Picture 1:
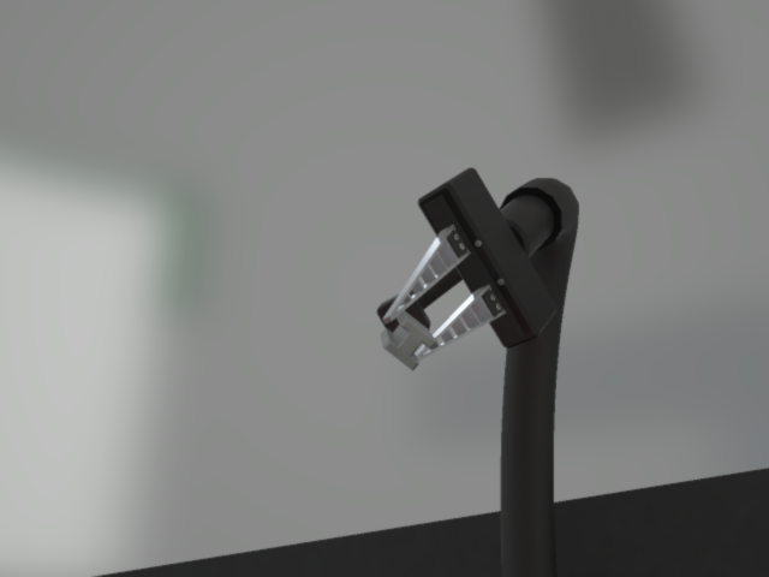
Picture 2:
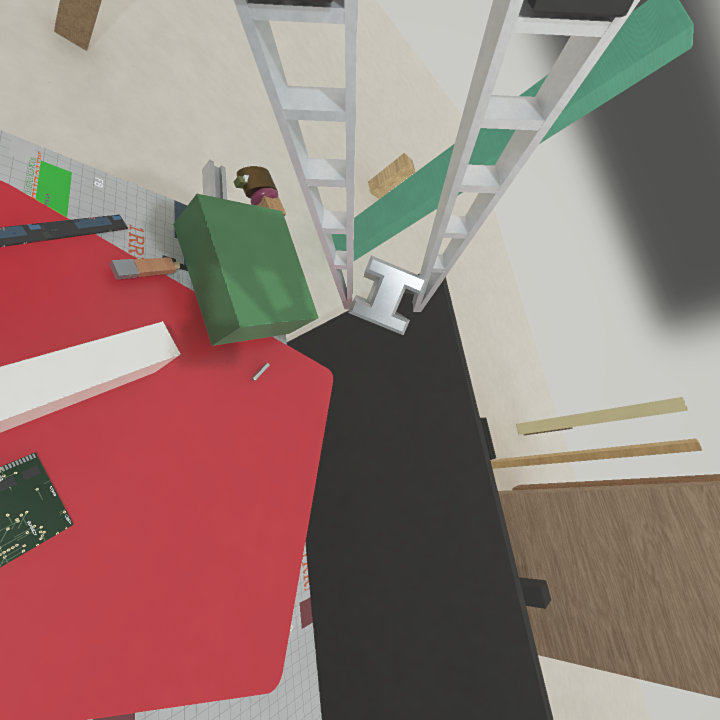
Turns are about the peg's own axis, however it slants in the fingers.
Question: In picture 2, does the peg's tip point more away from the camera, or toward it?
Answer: Away
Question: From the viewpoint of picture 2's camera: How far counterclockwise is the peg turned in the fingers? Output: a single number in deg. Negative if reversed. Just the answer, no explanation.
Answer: -20
